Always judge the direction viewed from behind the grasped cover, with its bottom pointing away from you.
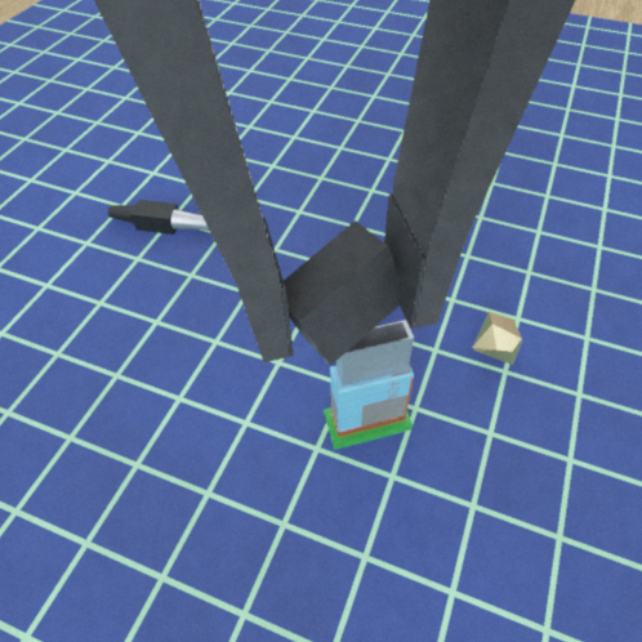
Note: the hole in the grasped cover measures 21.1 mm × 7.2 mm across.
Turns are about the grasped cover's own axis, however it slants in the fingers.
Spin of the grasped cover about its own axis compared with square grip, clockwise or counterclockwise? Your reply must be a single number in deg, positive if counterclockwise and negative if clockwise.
22
